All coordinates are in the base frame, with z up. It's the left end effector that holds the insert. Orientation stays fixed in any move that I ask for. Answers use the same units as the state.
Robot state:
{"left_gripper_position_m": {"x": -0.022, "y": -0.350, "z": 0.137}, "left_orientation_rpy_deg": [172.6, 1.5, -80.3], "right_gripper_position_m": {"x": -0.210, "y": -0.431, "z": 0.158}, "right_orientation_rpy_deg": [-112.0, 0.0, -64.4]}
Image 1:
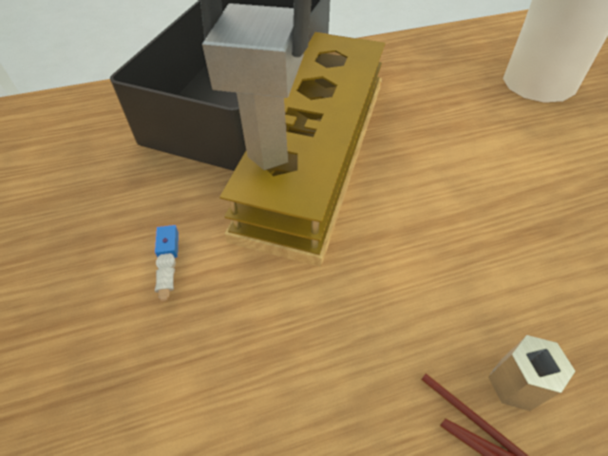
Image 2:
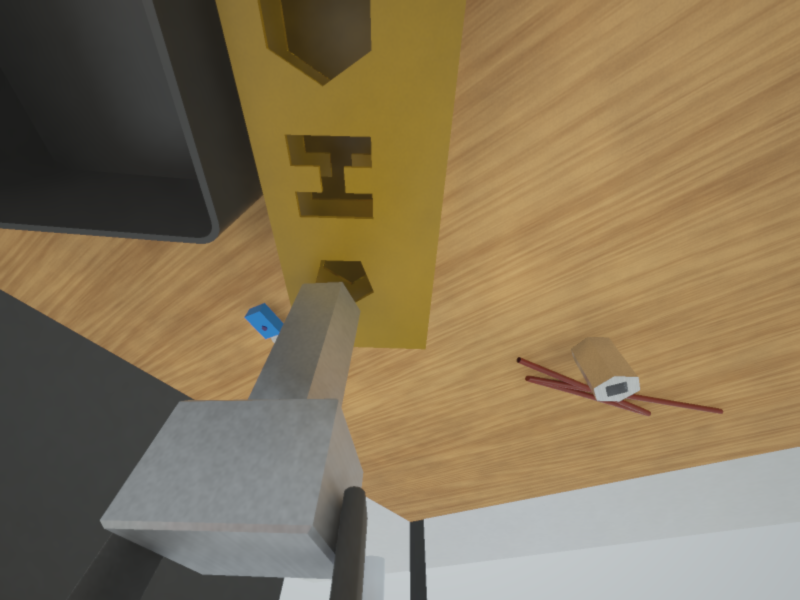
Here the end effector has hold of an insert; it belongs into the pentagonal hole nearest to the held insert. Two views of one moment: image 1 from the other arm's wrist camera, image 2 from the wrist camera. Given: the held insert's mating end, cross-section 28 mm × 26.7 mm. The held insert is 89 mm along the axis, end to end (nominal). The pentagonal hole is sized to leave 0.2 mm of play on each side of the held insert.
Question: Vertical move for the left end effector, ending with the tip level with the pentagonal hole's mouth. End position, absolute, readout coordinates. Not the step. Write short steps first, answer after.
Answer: Now at {"x": -0.022, "y": -0.350, "z": 0.137}
Move by {"x": 0.000, "y": 0.000, "z": -0.009}
x: -0.022 + 0.000 = -0.022
y: -0.350 + 0.000 = -0.350
z: 0.137 - 0.009 = 0.128
Final answer: {"x": -0.022, "y": -0.350, "z": 0.128}
